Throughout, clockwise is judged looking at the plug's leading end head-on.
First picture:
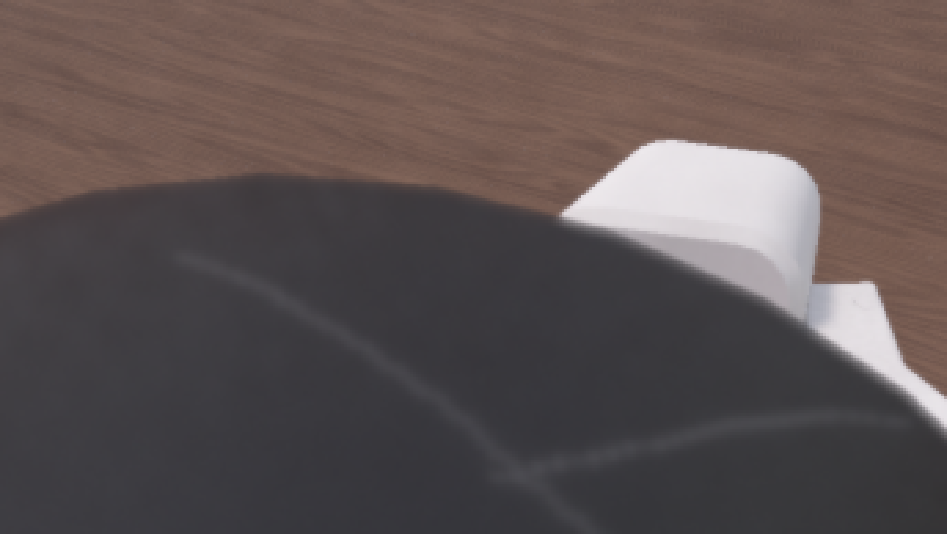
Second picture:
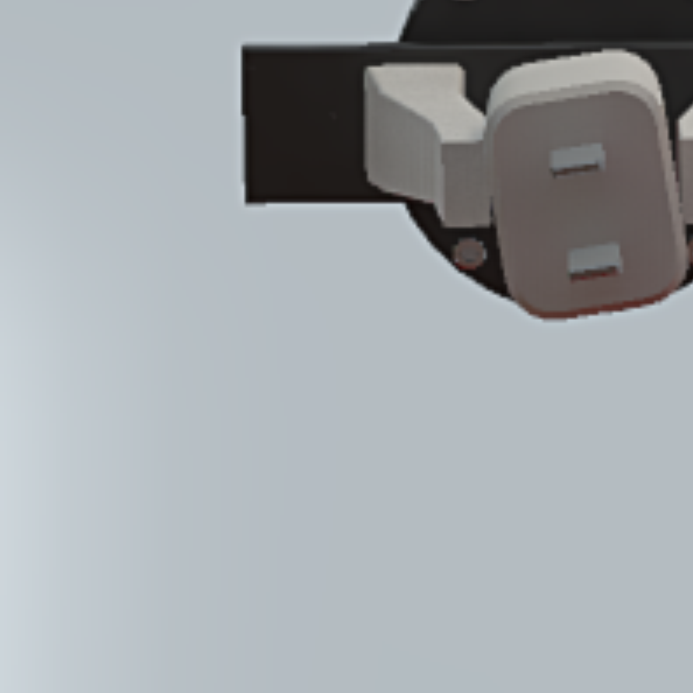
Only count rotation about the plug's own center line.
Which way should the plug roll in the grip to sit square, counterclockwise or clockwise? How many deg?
9° clockwise

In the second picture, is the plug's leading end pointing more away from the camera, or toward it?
Toward

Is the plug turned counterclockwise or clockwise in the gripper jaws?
Counterclockwise
